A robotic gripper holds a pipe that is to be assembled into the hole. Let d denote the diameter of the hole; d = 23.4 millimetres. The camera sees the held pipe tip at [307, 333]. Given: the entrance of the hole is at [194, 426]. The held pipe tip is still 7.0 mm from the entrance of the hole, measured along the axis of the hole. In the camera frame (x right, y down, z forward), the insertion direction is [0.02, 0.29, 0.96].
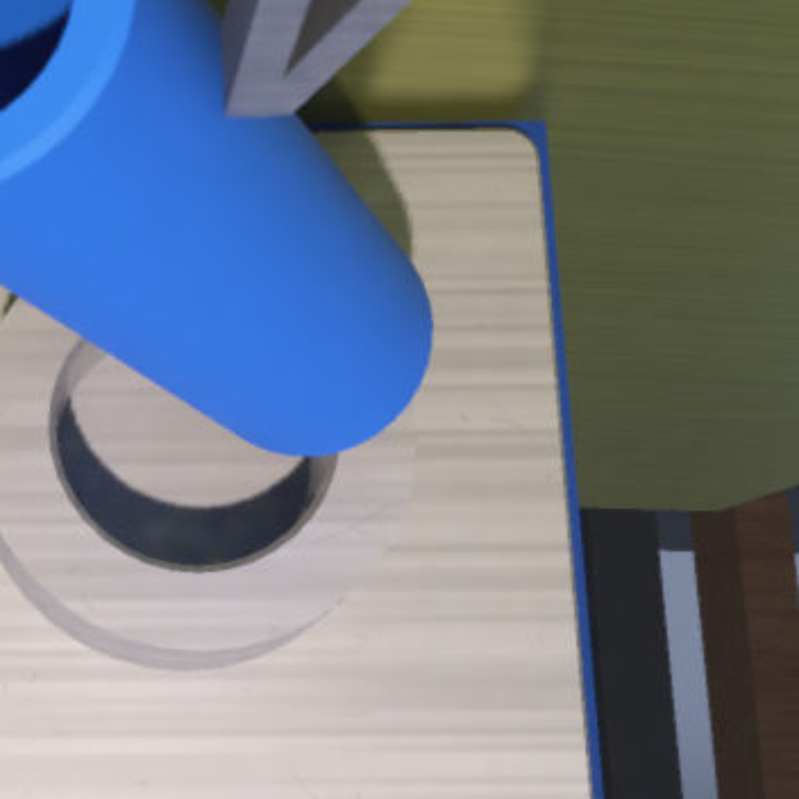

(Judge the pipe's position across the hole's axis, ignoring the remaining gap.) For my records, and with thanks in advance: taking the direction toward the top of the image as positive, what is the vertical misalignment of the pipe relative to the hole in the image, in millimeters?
+6 mm

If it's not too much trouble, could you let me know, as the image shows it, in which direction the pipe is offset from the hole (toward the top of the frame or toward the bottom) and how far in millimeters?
Toward the top of the frame, 6 mm

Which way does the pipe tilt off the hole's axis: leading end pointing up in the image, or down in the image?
up

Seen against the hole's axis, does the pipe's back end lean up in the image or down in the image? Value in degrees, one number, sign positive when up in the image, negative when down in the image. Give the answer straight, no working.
-2

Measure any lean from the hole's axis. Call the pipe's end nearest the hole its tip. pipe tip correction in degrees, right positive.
-20

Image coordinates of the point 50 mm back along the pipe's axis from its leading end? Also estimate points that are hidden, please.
[130, 172]

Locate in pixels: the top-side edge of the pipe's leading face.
[301, 213]

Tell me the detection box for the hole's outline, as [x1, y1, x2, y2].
[57, 295, 331, 563]

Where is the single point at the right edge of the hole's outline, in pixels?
[332, 426]

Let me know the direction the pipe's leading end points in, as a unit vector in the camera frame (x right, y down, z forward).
[0.36, 0.24, 0.90]

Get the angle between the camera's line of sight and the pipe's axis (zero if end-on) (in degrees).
17 deg

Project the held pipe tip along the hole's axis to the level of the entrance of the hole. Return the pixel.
[297, 353]

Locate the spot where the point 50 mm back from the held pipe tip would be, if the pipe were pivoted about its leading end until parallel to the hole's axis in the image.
[412, 133]

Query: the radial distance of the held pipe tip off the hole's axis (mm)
11 mm
